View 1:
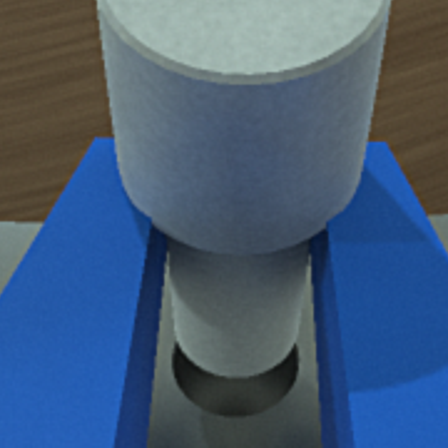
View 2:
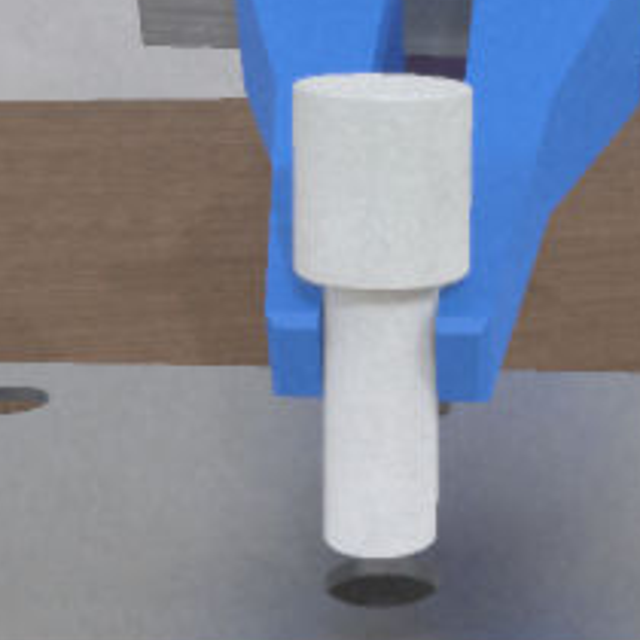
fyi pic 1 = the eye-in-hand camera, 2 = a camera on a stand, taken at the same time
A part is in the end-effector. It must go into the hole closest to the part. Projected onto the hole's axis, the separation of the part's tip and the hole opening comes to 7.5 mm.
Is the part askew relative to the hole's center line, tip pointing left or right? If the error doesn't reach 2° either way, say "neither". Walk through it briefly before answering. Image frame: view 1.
Tip at (236, 322)
50 mm back along its center line: (242, 49)
If it were straight, that would be at (241, 52)
The difference has a component of 0.8 px right
At about 12.75 px/mm, that's 0.8 / 12.75 = 0.1 mm
Its rear end leans asin(0.1 / 50) = 0° that way
Answer: neither
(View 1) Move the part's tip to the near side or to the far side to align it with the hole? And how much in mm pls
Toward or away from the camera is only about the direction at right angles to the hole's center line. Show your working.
View 1: tip at (236, 322), hole at (235, 360)
View 2: tip at (380, 534), hole at (381, 581)
Let g be the gap along the axis, d the offset away from view 1's camera, and s the offset to the right in view 1
s ≈ 0.0 mm
In view 1 it looks 4.6 mm out along the axis: 0.39 g + 0.92 d = 4.6
In view 2 it looks 6.0 mm out along the axis: 0.9 g - 0.43 d + 0.05 s = 6.0
Solving: g = 7.5 mm, d = 1.8 mm
Answer: near side, 1.8 mm
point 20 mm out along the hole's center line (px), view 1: (237, 289)
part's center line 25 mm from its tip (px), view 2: (381, 352)
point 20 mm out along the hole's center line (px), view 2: (383, 439)
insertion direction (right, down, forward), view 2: [-0.04, 0.97, 0.22]
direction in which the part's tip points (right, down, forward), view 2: [-0.04, 0.97, 0.23]
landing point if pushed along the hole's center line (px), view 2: (380, 587)
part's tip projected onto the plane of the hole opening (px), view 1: (235, 347)
